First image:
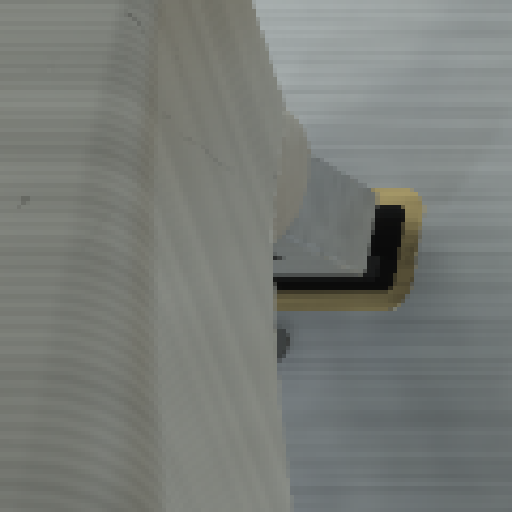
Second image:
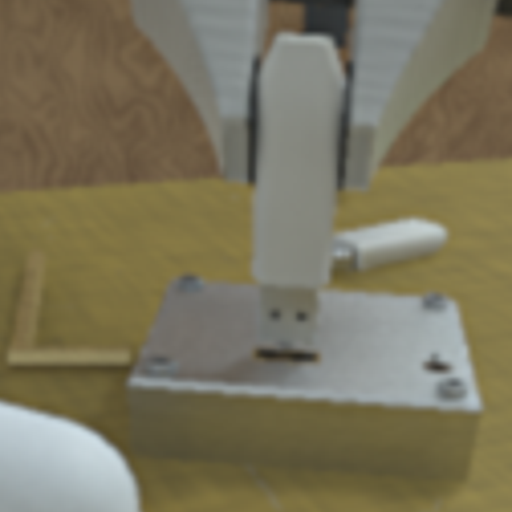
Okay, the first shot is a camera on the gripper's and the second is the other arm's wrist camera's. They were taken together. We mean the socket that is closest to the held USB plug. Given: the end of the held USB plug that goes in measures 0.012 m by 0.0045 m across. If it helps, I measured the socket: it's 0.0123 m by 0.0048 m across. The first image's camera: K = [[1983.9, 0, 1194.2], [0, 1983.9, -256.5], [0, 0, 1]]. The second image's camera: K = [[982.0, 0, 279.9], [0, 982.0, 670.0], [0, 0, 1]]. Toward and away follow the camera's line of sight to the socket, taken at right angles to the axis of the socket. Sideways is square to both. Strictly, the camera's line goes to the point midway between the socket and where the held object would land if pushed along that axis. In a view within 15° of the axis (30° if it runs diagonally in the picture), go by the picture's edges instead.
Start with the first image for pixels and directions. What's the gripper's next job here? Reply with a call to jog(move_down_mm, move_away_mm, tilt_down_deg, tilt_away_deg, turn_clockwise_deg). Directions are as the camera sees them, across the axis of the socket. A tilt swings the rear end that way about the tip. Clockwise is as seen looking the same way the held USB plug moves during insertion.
jog(0.1, 0.0, 0, 0, 0)

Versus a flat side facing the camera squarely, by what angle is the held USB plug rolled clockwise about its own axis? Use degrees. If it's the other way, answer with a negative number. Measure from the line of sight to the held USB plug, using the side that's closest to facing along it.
-23
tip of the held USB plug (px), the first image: (262, 234)
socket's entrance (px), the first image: (289, 248)
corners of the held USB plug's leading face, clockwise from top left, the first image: (160, 192), (381, 192), (366, 276), (142, 276)
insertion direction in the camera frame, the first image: [0.01, 0.43, 0.90]
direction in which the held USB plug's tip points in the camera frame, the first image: [0.00, 0.43, 0.90]
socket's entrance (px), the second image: (286, 355)
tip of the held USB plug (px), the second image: (287, 339)
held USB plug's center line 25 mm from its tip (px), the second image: (294, 209)
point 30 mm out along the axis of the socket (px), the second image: (296, 200)
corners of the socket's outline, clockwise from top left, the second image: (257, 349), (316, 353), (315, 362), (255, 358)
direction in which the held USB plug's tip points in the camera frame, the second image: [-0.05, 0.76, 0.64]
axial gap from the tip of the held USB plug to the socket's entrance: 4 mm
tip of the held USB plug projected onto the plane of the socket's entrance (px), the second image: (286, 356)
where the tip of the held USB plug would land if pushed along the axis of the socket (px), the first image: (289, 246)
